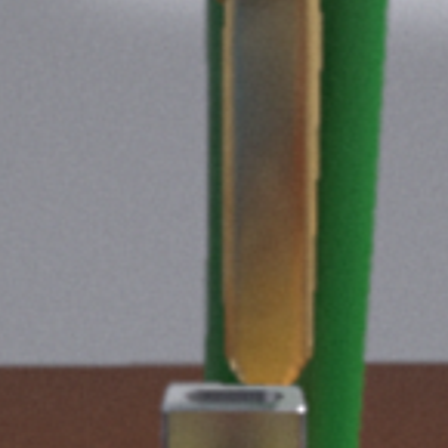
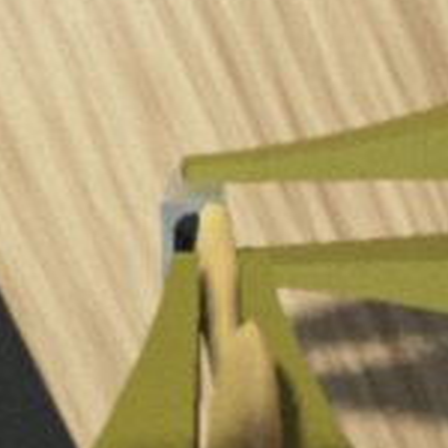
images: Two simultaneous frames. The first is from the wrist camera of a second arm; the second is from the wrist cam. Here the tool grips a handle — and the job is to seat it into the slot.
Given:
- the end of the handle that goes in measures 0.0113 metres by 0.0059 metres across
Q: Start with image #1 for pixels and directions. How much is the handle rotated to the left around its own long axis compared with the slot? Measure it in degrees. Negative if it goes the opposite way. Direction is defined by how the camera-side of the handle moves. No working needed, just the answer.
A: 9

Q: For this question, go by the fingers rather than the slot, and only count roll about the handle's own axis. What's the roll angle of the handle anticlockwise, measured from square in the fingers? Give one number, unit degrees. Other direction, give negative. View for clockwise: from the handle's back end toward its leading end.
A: -9

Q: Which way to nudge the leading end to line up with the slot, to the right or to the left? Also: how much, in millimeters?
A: 4.5 mm left

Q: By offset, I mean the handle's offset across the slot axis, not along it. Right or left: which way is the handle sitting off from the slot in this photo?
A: right

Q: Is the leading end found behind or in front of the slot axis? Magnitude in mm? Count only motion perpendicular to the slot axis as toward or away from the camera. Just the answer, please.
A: 3.8 mm in front
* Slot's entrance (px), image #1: (233, 395)
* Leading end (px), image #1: (267, 382)
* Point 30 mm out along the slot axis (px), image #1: (234, 165)
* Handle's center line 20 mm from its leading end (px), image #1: (269, 226)
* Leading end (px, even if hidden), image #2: (212, 227)
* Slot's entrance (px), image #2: (193, 245)
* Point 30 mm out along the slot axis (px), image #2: (191, 288)
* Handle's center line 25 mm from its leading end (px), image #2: (215, 259)
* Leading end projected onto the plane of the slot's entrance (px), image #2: (212, 224)
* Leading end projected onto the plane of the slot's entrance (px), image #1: (267, 403)

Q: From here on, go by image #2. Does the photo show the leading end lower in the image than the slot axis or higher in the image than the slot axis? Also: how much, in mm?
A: 4.5 mm higher

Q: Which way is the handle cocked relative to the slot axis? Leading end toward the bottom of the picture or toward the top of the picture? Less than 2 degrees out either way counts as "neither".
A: neither

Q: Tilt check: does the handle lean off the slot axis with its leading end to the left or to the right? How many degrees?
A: 1 degree left

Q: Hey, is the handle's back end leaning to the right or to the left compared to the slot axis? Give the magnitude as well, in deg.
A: 1 degree right
